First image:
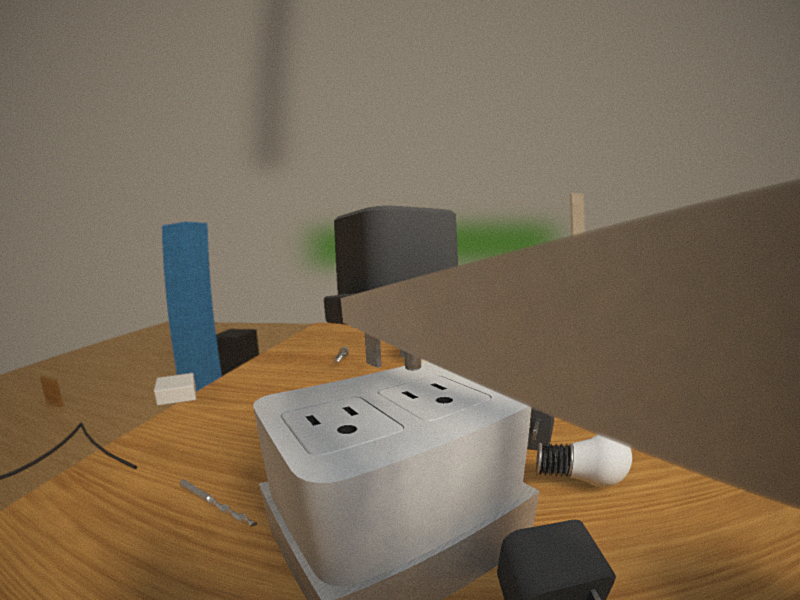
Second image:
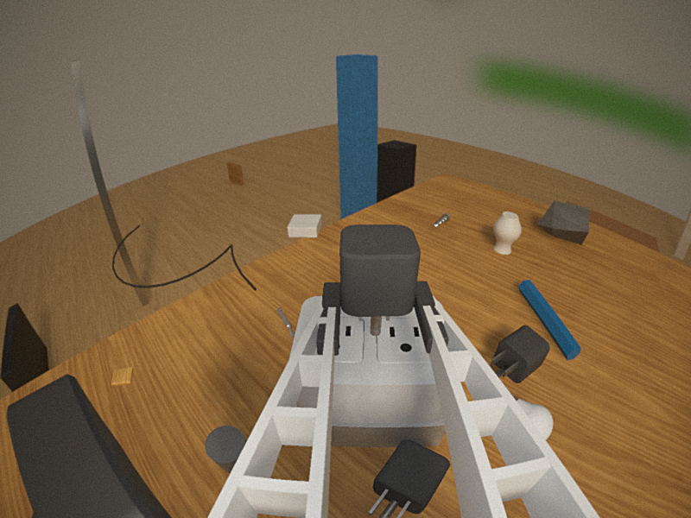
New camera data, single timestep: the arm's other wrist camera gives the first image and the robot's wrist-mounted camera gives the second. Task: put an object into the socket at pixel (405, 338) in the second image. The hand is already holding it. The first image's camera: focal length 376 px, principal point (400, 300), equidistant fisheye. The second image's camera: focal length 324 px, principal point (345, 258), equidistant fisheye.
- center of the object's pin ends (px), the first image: (401, 364)
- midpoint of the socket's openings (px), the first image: (433, 395)
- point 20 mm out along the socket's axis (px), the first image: (432, 338)
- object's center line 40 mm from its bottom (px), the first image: (394, 228)
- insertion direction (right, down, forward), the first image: [0.03, 0.99, 0.14]
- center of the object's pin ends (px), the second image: (374, 324)
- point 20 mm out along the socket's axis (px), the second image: (409, 309)
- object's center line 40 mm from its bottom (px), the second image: (378, 248)
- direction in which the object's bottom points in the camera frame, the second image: [0.01, 0.86, 0.51]
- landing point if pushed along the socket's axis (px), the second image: (373, 346)
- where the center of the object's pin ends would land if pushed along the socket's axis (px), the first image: (402, 412)
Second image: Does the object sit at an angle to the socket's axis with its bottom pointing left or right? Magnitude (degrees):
0°
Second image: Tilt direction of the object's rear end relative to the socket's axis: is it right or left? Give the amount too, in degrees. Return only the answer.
0°
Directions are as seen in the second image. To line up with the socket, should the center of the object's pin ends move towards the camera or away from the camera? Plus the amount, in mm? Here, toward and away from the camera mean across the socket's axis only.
away, 7.2 mm
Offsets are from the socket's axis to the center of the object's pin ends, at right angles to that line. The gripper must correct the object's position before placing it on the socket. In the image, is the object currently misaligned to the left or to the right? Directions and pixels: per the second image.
To the left
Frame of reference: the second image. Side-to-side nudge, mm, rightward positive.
15.4 mm
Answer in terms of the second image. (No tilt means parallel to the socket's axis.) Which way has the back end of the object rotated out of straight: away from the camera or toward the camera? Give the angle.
Away from the camera, 2°
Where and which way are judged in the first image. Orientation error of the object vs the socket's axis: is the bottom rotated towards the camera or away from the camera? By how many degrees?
towards, 2°
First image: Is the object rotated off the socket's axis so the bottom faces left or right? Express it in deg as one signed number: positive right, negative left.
1
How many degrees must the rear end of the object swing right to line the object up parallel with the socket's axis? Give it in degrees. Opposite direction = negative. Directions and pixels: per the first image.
1
